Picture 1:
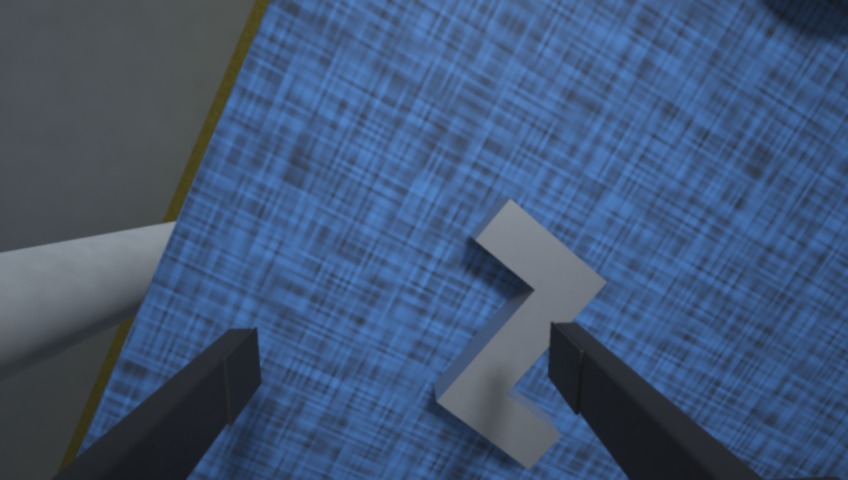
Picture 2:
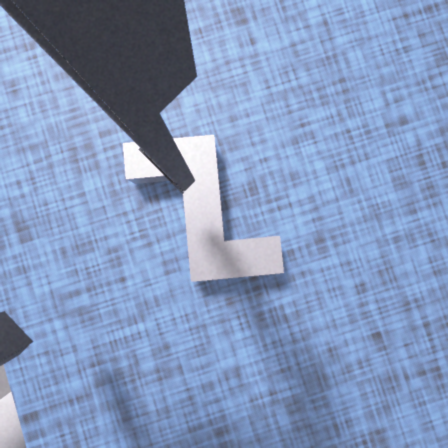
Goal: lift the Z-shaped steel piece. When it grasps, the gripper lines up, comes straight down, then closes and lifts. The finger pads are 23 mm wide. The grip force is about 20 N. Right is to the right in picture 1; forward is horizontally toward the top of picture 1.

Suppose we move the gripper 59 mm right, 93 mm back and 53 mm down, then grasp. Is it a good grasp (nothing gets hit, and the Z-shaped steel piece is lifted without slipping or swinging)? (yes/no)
no
